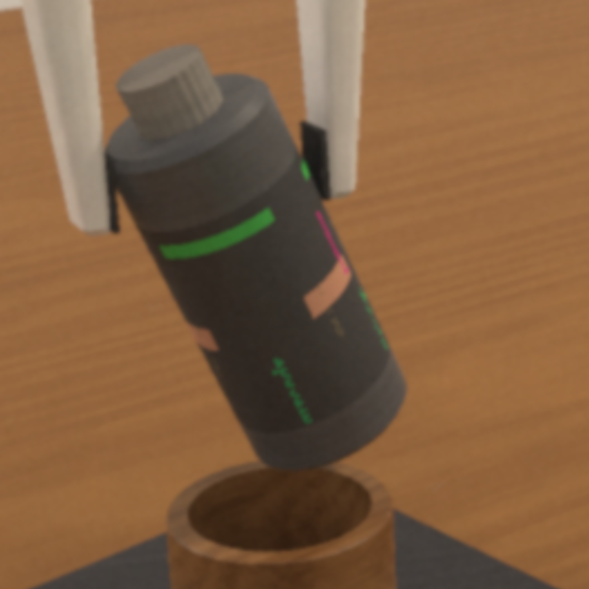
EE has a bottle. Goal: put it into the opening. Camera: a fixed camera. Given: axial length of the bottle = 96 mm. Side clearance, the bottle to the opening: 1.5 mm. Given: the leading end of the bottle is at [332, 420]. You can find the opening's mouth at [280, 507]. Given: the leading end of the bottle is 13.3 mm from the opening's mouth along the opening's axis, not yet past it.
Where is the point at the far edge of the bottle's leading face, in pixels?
[327, 383]

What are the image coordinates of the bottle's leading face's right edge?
[401, 394]

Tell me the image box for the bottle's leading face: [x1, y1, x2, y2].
[264, 374, 401, 470]

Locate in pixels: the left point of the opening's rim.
[187, 513]

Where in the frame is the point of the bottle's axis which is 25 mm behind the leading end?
[290, 335]

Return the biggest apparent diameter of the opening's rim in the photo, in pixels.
185 px

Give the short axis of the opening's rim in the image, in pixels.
85 px

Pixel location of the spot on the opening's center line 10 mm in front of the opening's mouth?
[278, 466]

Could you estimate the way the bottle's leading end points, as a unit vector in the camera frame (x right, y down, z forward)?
[0.34, 0.84, 0.43]

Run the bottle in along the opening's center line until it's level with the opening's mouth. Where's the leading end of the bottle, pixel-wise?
[335, 472]

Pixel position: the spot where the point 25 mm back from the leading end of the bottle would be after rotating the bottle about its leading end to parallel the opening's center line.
[328, 320]

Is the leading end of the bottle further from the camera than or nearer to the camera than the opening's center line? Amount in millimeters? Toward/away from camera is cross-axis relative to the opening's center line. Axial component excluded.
Further, 16 mm

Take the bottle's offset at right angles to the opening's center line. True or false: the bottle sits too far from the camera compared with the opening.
True

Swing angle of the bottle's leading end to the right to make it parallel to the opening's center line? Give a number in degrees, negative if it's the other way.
-21

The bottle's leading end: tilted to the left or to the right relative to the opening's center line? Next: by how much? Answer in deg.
Right, 21°

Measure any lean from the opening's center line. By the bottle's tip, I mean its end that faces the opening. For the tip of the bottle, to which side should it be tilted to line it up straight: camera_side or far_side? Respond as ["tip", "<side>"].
["tip", "camera_side"]

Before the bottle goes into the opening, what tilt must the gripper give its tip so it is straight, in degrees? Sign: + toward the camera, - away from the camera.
+8°
